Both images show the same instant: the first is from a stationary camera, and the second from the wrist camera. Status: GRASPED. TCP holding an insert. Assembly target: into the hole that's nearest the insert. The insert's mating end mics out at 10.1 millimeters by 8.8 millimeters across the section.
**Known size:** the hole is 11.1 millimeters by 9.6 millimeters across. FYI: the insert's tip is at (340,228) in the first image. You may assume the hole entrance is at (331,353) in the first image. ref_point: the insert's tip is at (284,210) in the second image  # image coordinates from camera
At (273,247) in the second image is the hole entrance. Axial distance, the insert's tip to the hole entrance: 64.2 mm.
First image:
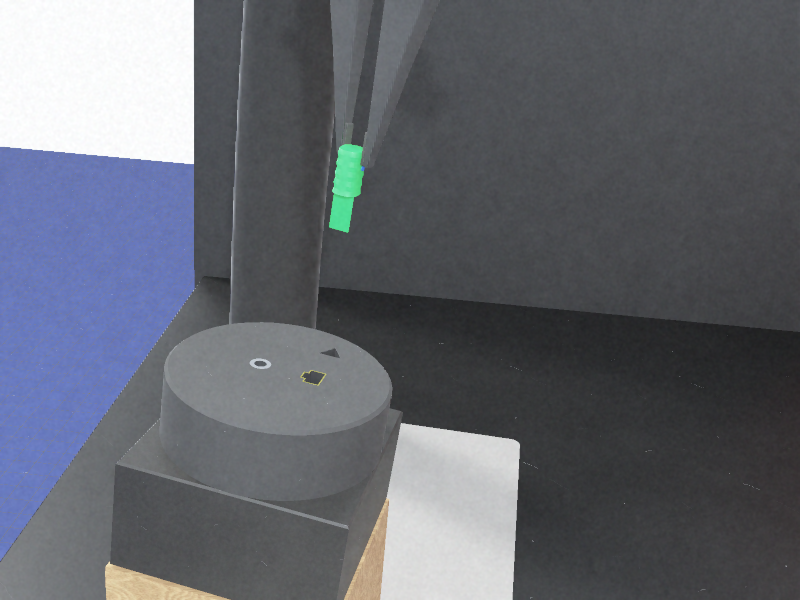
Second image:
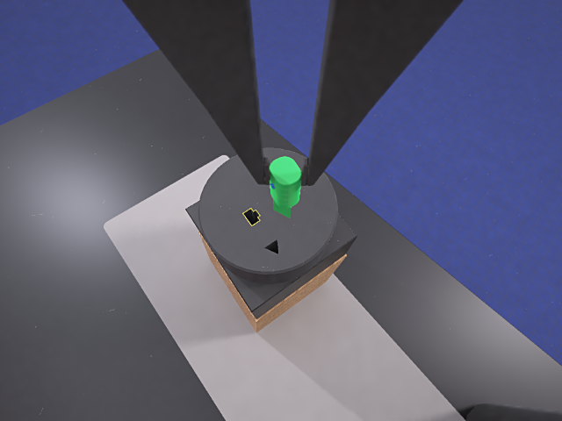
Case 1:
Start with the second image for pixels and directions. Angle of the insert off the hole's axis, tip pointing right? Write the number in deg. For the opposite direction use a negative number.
0
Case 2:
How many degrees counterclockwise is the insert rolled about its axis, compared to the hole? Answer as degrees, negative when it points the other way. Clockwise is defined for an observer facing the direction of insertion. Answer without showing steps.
-6
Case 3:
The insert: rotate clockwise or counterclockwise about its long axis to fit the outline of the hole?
counterclockwise
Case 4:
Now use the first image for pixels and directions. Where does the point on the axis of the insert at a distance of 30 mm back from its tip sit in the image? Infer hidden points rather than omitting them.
(350,168)
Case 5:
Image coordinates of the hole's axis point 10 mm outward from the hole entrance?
(334,335)
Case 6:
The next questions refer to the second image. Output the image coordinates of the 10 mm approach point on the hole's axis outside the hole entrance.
(273,242)
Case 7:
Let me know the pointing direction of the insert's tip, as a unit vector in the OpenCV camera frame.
[0.00, 0.41, 0.91]
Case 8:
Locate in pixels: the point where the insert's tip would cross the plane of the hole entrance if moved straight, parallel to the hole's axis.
(283,247)
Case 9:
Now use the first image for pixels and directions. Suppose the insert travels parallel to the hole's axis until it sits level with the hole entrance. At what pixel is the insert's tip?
(323,346)
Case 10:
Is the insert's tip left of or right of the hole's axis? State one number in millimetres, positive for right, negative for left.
-4.8
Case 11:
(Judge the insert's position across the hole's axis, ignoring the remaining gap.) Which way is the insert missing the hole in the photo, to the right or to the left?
It's missing it to the left.
